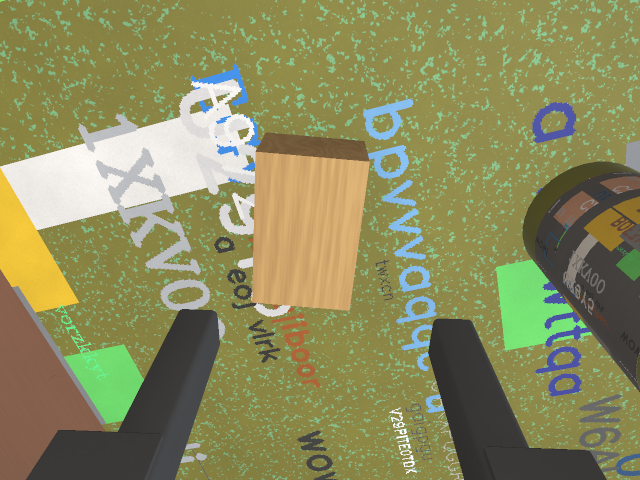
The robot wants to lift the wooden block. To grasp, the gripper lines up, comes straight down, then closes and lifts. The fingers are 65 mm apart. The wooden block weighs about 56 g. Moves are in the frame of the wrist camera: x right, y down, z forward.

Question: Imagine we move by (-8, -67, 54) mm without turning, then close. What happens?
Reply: It's held firmly, and lifts cleanly.
